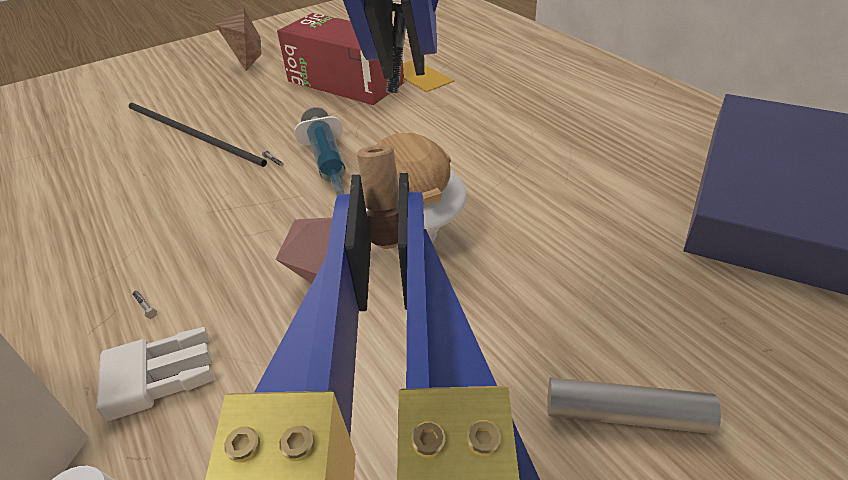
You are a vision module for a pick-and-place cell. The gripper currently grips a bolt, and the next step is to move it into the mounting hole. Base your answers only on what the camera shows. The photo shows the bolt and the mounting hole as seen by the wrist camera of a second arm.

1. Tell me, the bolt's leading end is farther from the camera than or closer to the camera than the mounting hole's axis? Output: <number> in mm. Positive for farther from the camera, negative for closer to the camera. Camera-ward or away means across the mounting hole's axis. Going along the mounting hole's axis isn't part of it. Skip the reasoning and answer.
9

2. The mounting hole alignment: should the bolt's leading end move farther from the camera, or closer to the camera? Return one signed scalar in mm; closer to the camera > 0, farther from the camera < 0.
9

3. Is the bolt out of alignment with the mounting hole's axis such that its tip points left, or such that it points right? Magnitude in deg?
14° left

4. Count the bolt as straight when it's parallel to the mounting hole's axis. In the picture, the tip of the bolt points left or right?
left

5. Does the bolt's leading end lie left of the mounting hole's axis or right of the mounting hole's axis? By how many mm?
6 mm right

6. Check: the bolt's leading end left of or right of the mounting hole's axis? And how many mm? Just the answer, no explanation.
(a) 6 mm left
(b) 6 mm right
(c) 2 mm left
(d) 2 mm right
b

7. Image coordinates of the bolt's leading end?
(392, 92)

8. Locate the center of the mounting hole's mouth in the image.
(375, 149)

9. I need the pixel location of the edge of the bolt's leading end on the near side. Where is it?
(392, 93)

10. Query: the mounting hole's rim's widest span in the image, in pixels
17

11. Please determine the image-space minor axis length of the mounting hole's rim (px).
5

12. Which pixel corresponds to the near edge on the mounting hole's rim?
(375, 151)

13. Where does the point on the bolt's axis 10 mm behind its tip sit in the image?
(397, 47)

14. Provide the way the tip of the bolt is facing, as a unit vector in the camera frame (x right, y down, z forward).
[-0.14, 0.90, 0.42]

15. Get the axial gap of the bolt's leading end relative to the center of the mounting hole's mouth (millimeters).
10

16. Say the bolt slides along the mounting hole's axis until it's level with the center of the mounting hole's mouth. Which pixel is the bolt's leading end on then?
(397, 135)
